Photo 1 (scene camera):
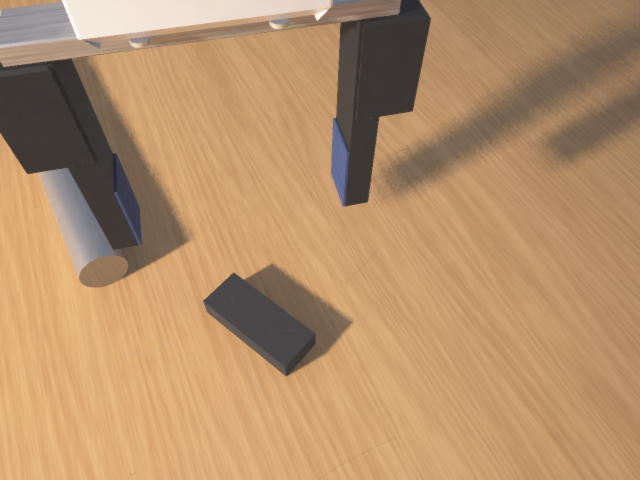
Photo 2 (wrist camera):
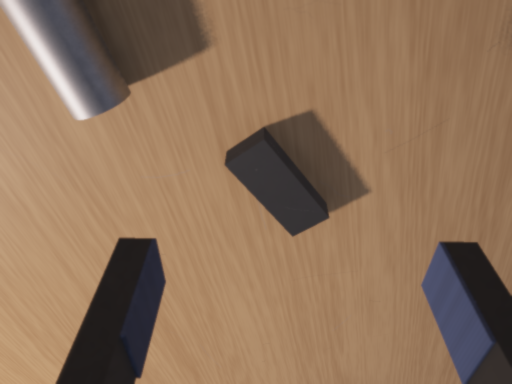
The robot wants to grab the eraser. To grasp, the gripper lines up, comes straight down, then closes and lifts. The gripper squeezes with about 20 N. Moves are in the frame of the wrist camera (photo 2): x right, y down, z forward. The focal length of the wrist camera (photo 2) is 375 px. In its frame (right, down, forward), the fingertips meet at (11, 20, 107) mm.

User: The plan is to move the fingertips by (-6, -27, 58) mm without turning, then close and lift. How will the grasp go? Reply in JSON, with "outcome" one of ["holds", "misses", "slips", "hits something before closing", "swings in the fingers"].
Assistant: {"outcome": "holds"}

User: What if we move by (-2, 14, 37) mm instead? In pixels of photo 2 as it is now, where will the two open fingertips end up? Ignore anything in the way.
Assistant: (180, 278) and (378, 281)

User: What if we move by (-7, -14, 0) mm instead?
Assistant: (138, 212) and (405, 215)

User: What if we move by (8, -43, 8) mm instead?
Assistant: (192, 117) and (441, 119)

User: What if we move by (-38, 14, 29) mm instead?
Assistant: (78, 284) and (288, 286)

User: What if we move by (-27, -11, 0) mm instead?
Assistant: (65, 221) and (332, 224)

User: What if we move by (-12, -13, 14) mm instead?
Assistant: (135, 211) and (371, 214)

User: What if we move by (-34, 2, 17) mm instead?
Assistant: (72, 255) and (301, 258)
